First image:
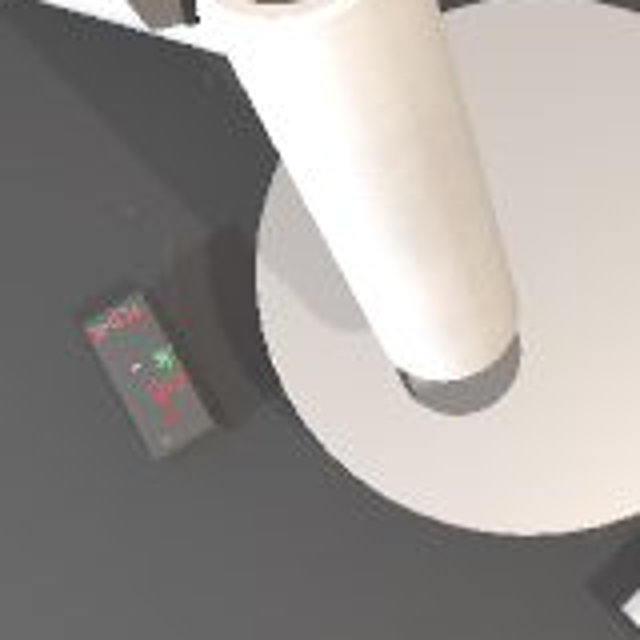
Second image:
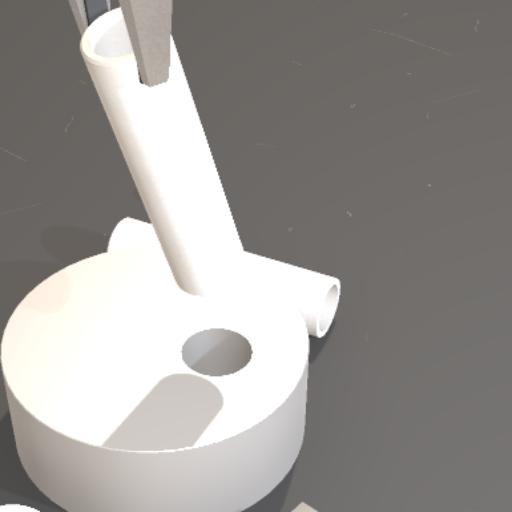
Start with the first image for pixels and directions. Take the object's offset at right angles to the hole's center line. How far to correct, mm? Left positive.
1.2 mm
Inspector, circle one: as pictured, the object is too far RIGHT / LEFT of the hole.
Right
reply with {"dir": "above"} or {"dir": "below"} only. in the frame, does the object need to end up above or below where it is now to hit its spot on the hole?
{"dir": "below"}
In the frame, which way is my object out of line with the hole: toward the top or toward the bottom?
top
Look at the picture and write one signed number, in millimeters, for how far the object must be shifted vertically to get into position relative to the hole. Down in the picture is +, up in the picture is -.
+1.4 mm
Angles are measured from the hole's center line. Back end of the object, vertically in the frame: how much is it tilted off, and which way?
16°, up
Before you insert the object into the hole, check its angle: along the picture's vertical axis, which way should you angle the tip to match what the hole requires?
Up
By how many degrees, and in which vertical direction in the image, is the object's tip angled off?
16° down
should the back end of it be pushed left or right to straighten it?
right
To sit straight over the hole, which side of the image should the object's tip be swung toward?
Left
